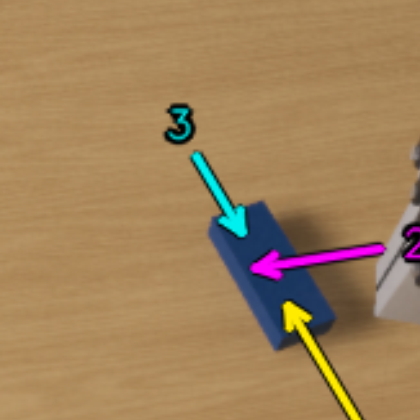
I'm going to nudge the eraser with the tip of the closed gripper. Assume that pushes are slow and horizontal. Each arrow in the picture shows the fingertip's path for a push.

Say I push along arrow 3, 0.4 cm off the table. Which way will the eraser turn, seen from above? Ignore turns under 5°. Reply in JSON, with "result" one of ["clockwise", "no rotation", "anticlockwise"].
{"result": "no rotation"}
